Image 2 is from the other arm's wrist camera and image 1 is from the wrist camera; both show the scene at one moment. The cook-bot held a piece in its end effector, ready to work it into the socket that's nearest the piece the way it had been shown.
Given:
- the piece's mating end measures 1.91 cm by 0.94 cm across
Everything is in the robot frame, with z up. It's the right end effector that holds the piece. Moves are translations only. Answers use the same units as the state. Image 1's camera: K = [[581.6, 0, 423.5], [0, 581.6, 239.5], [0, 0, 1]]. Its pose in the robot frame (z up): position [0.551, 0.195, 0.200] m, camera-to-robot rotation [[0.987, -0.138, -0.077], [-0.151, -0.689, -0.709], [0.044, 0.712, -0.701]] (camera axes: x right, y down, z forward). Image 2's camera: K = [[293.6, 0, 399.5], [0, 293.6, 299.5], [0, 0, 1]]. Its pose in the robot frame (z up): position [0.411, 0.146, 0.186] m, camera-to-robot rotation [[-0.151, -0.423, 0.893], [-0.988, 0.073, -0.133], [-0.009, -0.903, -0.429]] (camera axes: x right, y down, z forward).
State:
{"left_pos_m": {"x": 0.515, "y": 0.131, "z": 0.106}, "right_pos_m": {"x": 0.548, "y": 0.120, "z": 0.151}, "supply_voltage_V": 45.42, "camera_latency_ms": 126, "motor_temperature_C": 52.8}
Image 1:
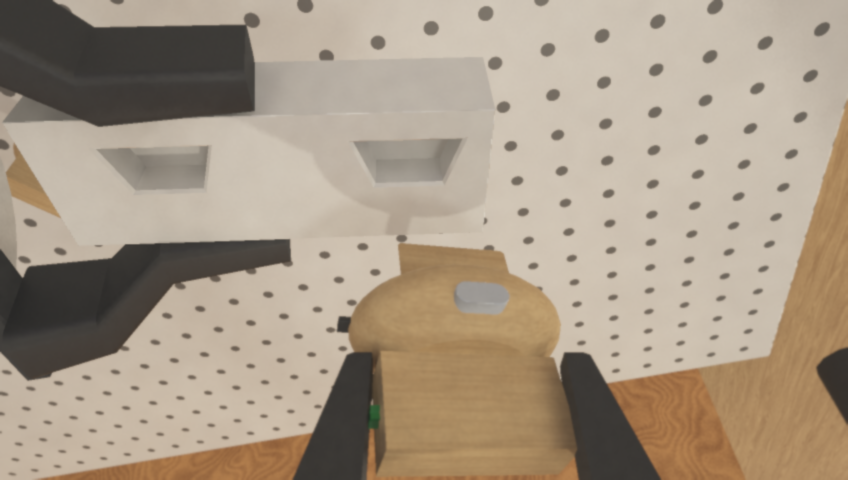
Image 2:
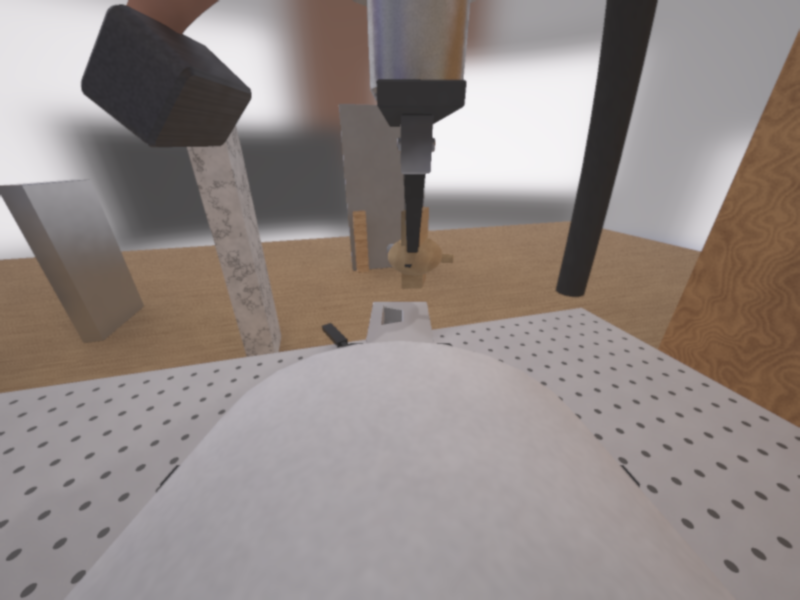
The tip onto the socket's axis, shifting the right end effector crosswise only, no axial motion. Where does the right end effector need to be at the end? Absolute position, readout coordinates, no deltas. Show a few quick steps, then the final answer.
Now at {"x": 0.548, "y": 0.120, "z": 0.151}
Move by {"x": -0.004, "y": 0.012, "z": 0.000}
x: 0.548 - 0.004 = 0.544
y: 0.120 + 0.012 = 0.132
z: 0.151 + 0.000 = 0.151
Answer: {"x": 0.544, "y": 0.132, "z": 0.151}
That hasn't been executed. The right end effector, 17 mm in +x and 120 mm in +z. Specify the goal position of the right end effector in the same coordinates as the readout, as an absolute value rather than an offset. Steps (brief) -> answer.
Now at {"x": 0.548, "y": 0.120, "z": 0.151}
Move by {"x": 0.017, "y": 0.000, "z": 0.120}
x: 0.548 + 0.017 = 0.565
y: 0.120 + 0.000 = 0.120
z: 0.151 + 0.120 = 0.271
Answer: {"x": 0.565, "y": 0.120, "z": 0.271}
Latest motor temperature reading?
52.8 C
